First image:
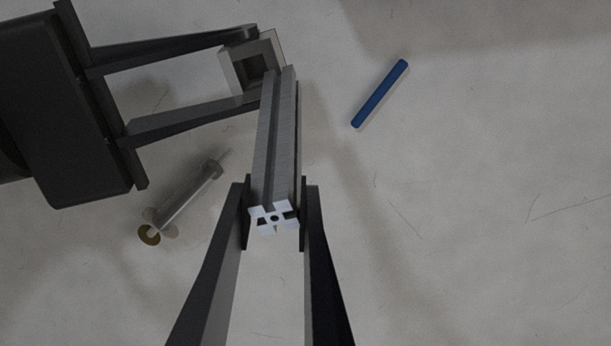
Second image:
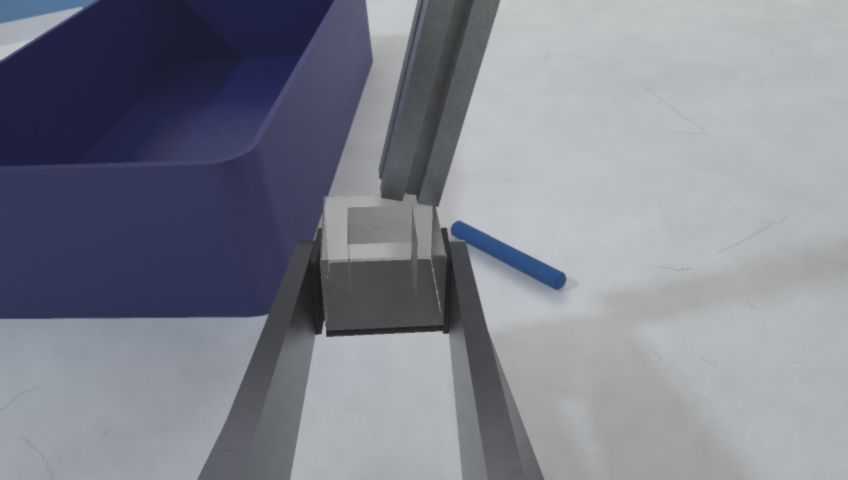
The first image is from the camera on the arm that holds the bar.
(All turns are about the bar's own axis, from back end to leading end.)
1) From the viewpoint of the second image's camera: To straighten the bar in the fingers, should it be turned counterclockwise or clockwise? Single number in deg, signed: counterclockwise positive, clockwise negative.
-20
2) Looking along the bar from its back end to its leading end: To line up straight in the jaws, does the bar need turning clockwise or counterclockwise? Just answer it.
clockwise
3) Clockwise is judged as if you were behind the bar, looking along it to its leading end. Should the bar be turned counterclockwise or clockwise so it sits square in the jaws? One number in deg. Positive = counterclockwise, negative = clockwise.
-20
